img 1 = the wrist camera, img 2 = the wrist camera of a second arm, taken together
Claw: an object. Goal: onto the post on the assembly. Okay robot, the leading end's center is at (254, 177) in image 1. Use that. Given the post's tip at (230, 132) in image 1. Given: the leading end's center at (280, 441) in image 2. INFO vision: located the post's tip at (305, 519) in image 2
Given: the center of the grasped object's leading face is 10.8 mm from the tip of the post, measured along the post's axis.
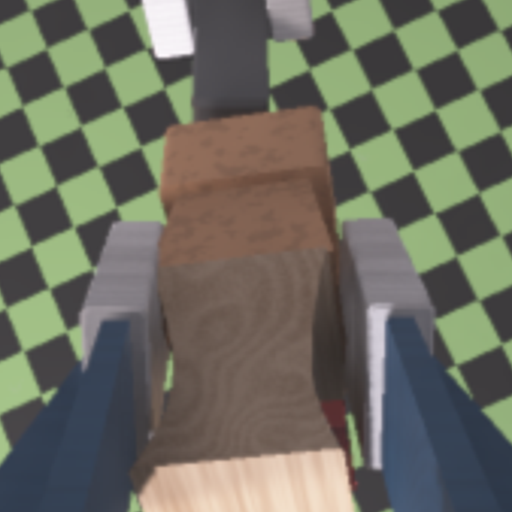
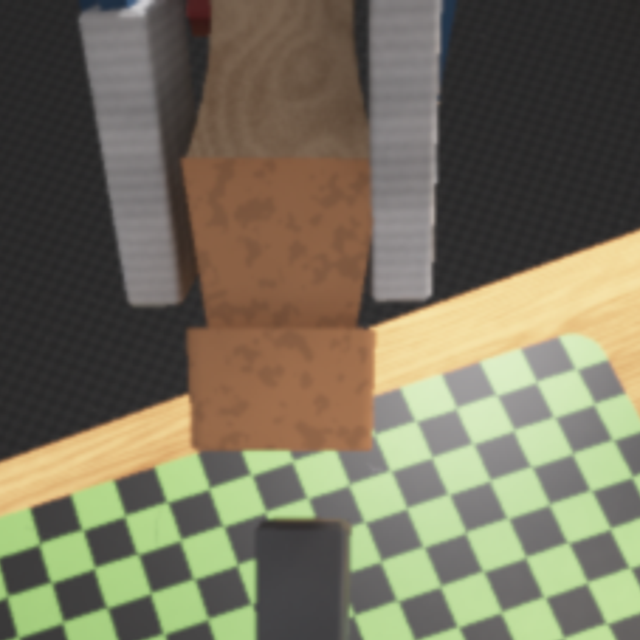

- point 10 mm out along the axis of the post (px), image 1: (230, 175)
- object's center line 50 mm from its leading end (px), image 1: (254, 430)
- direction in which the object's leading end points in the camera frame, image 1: [0.01, -0.67, 0.74]
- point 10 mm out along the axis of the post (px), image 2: (306, 447)
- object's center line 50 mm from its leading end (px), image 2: (281, 25)
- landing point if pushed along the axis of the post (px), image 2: (279, 519)
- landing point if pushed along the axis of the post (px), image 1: (253, 131)

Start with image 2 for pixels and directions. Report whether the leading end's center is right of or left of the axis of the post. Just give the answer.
left

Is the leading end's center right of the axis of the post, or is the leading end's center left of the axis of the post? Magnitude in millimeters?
left, 4 mm

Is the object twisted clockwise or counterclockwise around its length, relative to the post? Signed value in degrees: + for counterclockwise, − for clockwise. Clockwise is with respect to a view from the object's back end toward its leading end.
9

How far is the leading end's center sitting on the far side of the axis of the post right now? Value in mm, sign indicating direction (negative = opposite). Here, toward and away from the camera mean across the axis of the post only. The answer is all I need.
0

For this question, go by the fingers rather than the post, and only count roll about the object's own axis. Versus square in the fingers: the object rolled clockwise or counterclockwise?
counterclockwise

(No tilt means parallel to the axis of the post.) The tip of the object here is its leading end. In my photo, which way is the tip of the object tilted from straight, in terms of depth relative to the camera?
Away from the camera

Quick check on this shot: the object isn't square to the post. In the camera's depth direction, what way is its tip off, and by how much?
Away from the camera, 7°

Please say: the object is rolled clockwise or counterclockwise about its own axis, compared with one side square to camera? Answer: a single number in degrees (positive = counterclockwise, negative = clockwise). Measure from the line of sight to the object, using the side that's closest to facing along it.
1

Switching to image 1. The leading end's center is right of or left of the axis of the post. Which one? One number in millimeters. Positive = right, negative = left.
4

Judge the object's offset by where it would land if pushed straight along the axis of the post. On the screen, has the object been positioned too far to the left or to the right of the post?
It has been positioned too far to the right.
